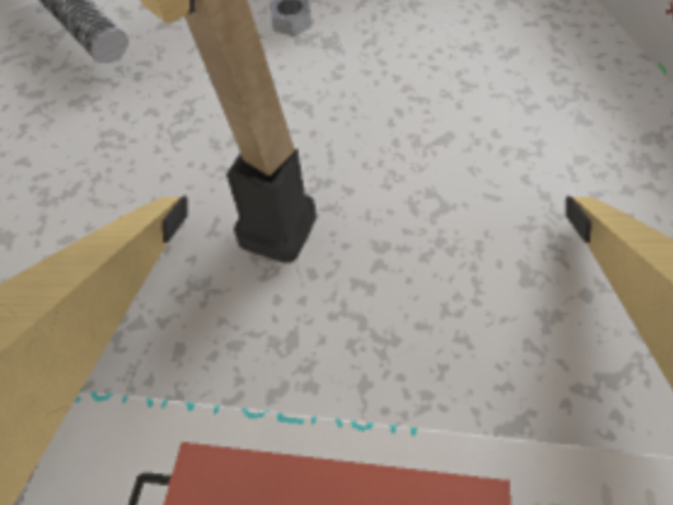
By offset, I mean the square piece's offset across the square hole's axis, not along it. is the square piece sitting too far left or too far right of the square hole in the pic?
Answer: too far right
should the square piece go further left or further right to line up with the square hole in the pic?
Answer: further left
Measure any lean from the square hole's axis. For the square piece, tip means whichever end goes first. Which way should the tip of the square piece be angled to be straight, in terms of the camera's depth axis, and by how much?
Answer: Away from the camera, 3.5°
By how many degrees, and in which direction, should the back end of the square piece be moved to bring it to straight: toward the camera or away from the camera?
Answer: 3.5°, toward the camera
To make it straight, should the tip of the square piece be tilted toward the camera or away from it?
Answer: The tip should be tilted 3.5° away from the camera.
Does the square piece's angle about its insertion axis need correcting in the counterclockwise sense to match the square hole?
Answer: Yes.
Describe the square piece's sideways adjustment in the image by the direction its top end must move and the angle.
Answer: Right, 5.2°
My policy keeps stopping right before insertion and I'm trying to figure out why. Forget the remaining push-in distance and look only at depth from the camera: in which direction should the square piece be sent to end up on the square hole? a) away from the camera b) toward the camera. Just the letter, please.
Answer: b
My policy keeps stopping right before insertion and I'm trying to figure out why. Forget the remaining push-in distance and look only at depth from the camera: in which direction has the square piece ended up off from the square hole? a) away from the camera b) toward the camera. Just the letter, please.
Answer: a
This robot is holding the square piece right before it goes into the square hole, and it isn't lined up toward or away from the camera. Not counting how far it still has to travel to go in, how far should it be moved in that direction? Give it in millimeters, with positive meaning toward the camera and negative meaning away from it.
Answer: +1.0 mm
